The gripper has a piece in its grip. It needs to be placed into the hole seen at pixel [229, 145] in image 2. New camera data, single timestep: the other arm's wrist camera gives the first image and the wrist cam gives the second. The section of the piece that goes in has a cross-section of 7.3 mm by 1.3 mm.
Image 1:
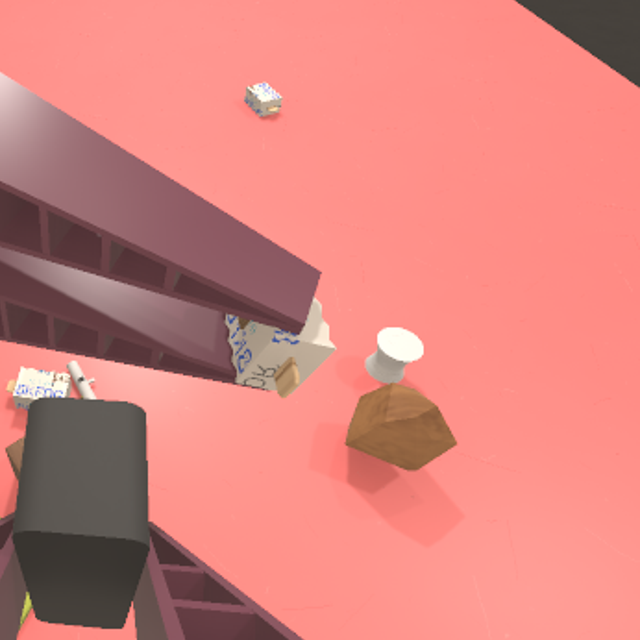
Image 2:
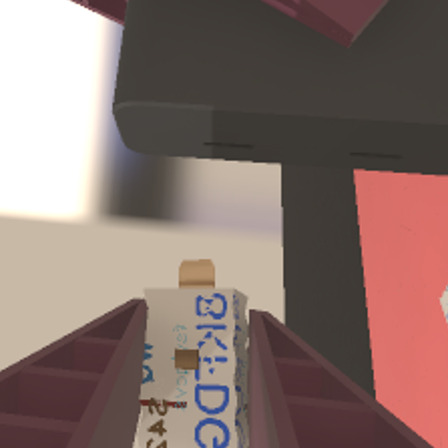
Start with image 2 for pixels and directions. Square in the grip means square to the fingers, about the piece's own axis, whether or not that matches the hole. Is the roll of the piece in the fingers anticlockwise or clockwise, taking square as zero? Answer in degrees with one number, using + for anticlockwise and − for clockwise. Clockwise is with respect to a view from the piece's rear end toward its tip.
+14

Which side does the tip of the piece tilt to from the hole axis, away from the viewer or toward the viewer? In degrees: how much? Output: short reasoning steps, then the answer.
If it were straight, the piece would be seen about 81° from end-on
It's seen about 81° from end-on
Its rear end leans 81 - 81 = 0°
Answer: 0°

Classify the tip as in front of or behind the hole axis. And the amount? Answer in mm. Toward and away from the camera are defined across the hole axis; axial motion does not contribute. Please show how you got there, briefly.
Image 2: tip at (197, 260), hole at (229, 145)
Image 1: tip at (290, 391), hole at (102, 440)
Let g be the gap along the axis, d the offset away from image 2's camera, and s the offset to the right in image 2
s ≈ -4.6 mm
In image 2 it looks 23.1 mm out along the axis: 0.94 g + 0.33 d + 0.01 s = 23.1
In image 1 it looks 38.0 mm across the axis (right is positive): 1.0 d - 0.02 s = 38.0
Solving: g = 11.3 mm, d = 37.9 mm
Answer: behind, 37.9 mm

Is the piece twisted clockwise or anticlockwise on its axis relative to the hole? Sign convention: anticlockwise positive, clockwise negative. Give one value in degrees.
+14

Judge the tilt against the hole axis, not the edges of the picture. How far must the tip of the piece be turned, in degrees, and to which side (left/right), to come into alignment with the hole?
3 degrees, right

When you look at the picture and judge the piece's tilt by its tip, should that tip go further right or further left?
The tip should go further right.
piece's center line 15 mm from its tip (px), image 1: (275, 334)
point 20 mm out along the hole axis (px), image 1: (104, 357)
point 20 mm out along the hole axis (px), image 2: (224, 284)
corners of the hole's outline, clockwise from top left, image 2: (205, 142), (254, 145), (253, 149), (205, 145)
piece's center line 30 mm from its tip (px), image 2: (196, 437)
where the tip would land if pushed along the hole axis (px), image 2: (200, 204)
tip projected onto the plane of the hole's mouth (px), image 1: (301, 443)
